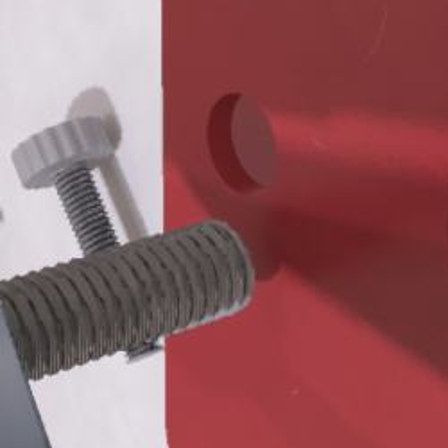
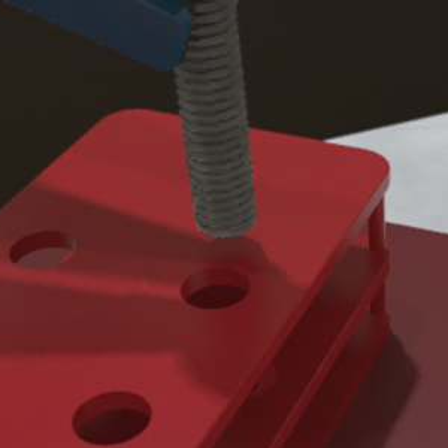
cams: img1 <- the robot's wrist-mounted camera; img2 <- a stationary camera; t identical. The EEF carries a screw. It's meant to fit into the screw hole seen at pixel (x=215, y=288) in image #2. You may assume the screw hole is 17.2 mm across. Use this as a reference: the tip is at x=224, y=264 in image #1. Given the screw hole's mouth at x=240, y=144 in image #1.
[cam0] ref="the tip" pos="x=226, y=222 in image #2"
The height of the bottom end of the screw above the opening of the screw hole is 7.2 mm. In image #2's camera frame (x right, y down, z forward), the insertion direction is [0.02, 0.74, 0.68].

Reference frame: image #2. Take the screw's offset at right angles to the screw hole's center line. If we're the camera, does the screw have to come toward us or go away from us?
toward us
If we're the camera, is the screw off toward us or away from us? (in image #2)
away from us
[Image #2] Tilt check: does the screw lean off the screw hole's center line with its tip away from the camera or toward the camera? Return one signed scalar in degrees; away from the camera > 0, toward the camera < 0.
0
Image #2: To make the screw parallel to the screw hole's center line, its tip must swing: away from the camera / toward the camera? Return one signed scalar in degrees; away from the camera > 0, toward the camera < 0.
0
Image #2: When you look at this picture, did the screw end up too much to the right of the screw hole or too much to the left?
right
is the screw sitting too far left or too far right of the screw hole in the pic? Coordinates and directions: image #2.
too far right
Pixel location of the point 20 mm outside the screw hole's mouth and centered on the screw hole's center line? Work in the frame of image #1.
x=140, y=171
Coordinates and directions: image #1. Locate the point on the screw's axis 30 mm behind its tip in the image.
x=68, y=314
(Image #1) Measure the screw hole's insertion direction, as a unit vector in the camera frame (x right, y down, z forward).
[0.87, -0.22, 0.44]
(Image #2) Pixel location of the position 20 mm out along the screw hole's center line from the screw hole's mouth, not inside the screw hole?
x=205, y=218
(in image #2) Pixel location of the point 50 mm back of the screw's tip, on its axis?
x=203, y=32
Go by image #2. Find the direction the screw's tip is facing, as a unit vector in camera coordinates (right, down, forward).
[0.02, 0.73, 0.68]
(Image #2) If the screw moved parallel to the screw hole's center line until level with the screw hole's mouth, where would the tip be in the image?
x=229, y=245
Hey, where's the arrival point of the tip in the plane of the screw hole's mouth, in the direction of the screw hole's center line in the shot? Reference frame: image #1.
x=258, y=253
